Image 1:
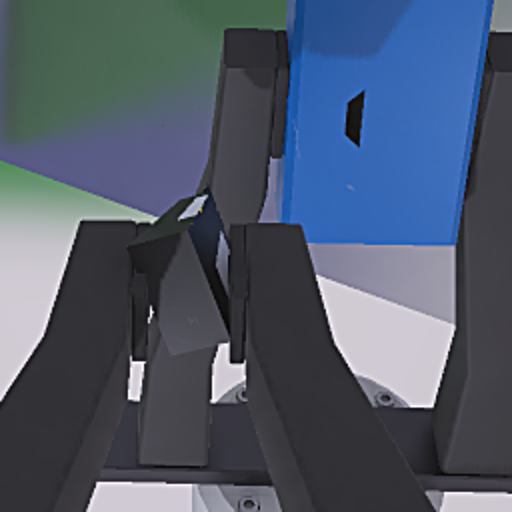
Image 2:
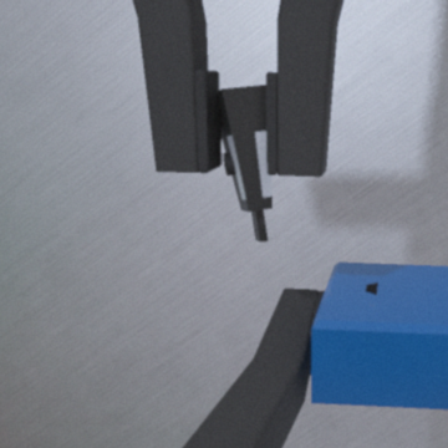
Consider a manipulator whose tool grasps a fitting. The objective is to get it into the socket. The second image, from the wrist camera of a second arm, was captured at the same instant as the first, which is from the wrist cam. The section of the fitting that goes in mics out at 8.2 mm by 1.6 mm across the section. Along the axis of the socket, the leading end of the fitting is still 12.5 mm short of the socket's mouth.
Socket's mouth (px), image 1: (354, 118)
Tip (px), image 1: (211, 206)
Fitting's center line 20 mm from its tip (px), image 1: (191, 260)
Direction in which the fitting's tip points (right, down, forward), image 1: [0.20, -0.42, 0.89]
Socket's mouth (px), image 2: (371, 288)
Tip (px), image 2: (261, 240)
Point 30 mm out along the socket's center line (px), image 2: (375, 155)
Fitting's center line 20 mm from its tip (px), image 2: (246, 145)
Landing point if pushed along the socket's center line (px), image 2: (262, 297)
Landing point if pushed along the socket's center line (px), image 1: (211, 170)

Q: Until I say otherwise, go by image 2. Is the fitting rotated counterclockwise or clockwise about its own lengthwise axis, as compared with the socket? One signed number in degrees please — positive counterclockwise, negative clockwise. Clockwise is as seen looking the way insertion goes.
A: 22

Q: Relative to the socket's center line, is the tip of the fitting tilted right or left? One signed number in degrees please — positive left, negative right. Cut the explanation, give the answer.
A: -8

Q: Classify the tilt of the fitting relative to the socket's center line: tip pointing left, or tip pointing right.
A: Right

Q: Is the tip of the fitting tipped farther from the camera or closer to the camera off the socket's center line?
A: Closer

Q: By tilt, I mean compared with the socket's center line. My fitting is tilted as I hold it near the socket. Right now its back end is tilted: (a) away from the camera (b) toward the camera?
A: a

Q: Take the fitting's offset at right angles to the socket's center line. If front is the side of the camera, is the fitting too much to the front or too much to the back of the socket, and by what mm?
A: Too much to the front, 7 mm.

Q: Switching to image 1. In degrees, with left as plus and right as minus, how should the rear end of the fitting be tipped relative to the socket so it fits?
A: -8°

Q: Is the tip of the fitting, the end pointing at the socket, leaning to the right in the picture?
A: Yes
